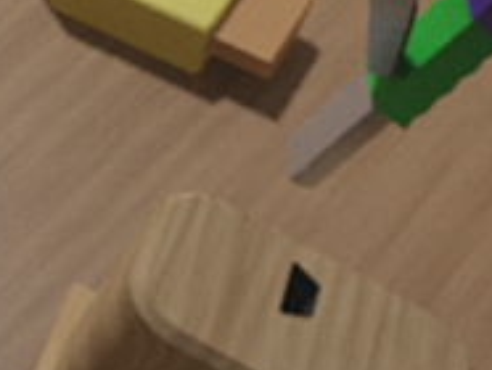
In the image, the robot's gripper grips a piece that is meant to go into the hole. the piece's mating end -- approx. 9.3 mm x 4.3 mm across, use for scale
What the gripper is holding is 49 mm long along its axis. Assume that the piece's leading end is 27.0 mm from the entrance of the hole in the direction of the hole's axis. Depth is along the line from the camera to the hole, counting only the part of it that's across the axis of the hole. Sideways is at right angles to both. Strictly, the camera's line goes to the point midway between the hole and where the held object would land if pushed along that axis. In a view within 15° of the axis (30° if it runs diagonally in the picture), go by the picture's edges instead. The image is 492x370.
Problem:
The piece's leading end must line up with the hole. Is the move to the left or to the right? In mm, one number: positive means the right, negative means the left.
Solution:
+10.4
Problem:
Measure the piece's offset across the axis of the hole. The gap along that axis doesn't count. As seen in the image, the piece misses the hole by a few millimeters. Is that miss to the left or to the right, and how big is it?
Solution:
To the left, 10.4 mm
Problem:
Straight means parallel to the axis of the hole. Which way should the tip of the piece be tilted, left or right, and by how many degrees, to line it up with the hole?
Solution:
Right, 10 degrees
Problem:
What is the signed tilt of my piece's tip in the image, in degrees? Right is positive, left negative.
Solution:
-10°
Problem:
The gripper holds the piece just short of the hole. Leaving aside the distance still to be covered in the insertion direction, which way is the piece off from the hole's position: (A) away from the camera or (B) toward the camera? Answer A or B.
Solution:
B
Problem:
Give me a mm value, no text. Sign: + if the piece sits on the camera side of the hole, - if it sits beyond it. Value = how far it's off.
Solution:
8.5
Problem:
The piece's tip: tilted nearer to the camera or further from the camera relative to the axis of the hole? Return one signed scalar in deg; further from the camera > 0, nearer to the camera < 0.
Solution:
-19
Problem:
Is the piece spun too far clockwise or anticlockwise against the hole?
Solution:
anticlockwise
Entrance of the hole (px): (301, 293)
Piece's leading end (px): (298, 168)
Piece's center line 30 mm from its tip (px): (469, 23)
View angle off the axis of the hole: 44 degrees
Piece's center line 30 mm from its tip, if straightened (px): (410, 23)
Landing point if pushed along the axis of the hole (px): (213, 279)
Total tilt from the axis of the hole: 22 degrees
